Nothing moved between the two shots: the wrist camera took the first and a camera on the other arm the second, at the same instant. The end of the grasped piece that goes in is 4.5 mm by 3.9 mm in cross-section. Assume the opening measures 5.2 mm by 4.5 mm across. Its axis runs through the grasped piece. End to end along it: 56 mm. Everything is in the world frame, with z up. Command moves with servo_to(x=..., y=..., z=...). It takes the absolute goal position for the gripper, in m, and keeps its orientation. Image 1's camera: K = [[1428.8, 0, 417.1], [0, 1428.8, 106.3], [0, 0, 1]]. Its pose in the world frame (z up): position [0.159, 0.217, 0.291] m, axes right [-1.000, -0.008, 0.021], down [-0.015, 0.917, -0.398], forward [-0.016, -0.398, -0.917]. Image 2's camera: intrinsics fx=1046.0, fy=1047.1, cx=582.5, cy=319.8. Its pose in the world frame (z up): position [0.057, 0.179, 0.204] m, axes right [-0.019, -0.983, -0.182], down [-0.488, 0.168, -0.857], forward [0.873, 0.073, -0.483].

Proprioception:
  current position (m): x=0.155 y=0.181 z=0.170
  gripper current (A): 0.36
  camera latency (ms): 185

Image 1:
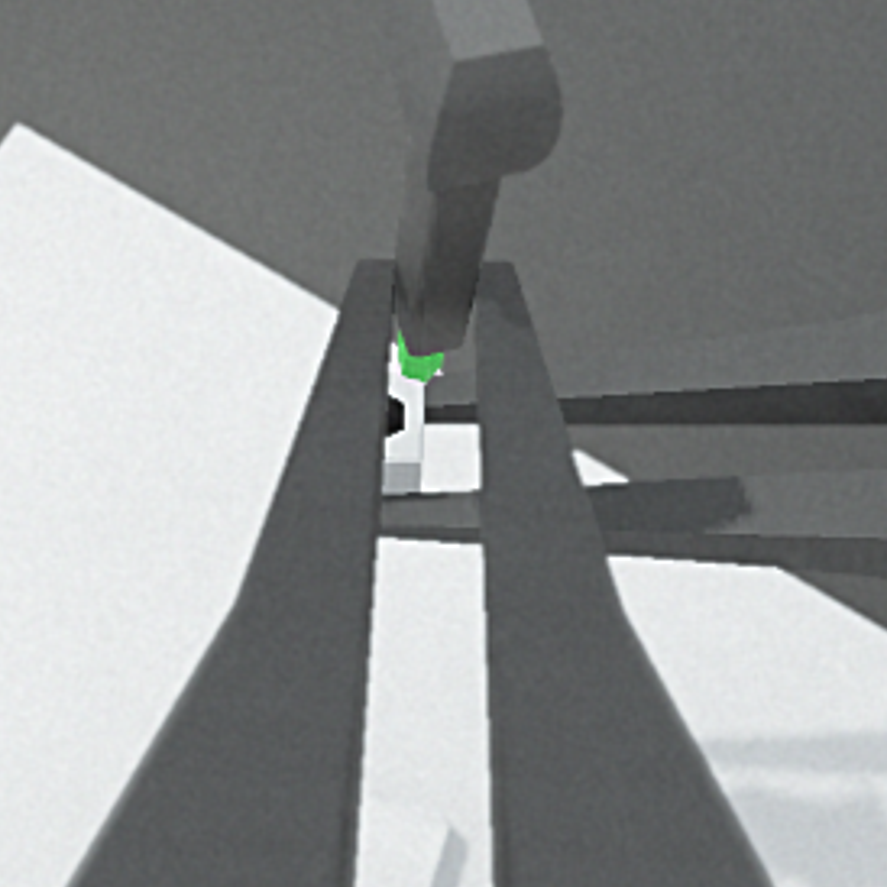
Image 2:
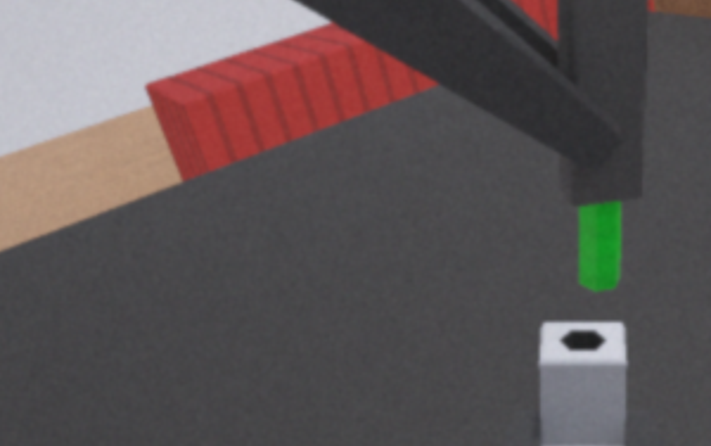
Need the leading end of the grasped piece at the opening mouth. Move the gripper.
servo_to(x=0.159, y=0.184, z=0.161)
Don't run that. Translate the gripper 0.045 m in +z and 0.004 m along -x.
servo_to(x=0.151, y=0.181, z=0.215)
